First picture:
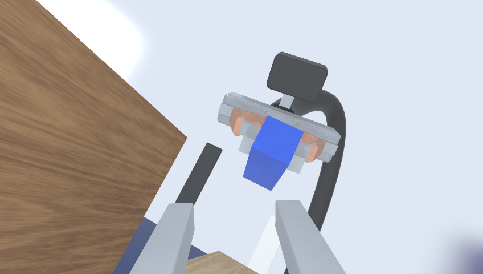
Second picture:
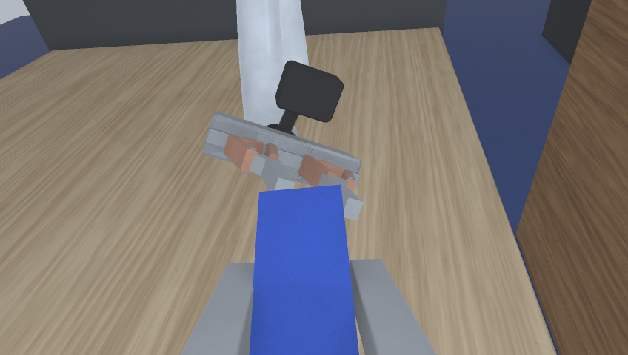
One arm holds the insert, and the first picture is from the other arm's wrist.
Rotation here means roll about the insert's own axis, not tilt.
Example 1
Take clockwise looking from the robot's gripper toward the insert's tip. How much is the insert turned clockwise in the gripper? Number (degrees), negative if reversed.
-6
